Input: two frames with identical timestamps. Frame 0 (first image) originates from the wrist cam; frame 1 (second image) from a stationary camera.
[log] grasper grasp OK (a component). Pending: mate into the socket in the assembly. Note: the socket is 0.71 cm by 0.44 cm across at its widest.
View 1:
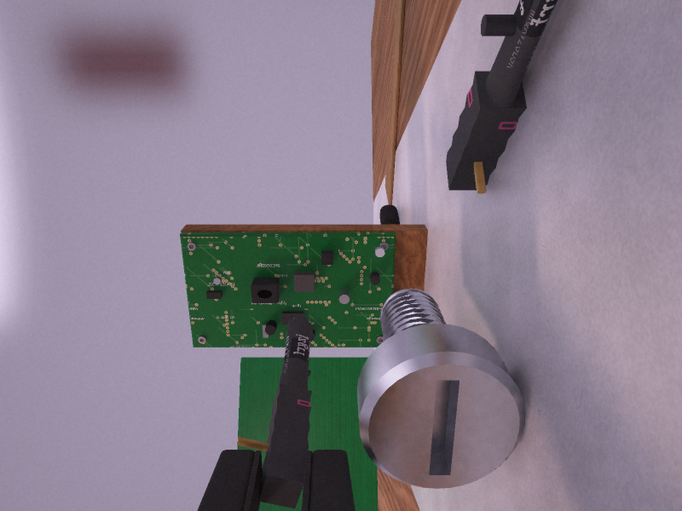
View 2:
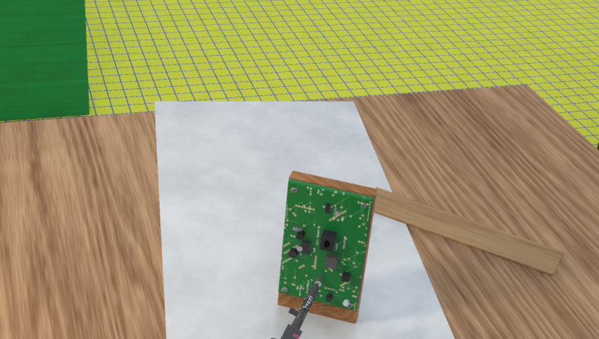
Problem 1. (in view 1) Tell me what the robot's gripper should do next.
Tilt the component's rear end 2 deg closer to the camera, pivoting on its tip. Turn it 17 deg counterclockwise, as seen from its rear end. Move the component 18.1 mm left and 5.0 mm farther from the camera. Then push it straight in.

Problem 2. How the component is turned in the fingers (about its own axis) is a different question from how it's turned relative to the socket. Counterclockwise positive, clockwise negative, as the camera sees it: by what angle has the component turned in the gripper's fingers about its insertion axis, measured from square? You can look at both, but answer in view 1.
-17°

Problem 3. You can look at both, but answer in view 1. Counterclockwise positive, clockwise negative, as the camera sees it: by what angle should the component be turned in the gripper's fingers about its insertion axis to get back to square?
17°

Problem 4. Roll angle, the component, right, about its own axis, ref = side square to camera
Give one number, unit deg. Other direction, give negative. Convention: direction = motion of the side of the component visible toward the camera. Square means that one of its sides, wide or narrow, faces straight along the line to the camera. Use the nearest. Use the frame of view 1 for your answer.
9

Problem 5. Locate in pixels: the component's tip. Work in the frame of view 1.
[301, 316]

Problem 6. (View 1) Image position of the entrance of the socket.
[264, 294]

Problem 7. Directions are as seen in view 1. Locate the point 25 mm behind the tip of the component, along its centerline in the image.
[297, 350]

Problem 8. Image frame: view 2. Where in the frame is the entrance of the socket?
[326, 244]

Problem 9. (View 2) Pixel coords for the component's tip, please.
[316, 285]

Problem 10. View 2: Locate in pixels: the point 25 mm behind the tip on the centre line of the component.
[305, 306]

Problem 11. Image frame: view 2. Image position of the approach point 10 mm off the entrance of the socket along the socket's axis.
[323, 252]

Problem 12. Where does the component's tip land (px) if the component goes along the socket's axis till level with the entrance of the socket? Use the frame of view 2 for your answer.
[325, 265]

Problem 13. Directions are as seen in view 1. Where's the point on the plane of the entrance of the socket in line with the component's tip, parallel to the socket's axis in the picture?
[304, 293]

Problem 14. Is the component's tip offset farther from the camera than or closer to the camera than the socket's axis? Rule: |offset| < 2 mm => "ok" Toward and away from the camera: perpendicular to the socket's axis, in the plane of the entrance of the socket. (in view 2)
farther
